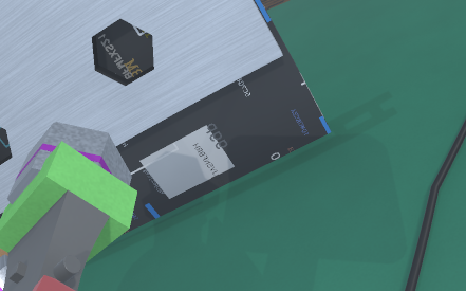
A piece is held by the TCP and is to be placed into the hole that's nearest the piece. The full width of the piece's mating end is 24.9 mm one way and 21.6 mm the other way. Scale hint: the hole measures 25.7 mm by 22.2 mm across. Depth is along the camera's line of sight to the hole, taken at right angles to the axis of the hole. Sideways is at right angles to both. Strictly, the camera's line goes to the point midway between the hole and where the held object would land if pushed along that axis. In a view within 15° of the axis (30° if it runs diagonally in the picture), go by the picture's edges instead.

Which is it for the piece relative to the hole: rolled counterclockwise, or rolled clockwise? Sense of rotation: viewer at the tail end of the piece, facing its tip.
counterclockwise
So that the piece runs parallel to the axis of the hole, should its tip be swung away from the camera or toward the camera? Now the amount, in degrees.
10° away
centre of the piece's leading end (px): (80, 161)
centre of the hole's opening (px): (122, 53)
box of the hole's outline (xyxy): [92, 20, 153, 84]
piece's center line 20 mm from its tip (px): (56, 228)
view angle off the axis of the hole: 22°
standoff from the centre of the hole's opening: 71 mm
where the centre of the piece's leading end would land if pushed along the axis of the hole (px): (130, 57)
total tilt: 10°
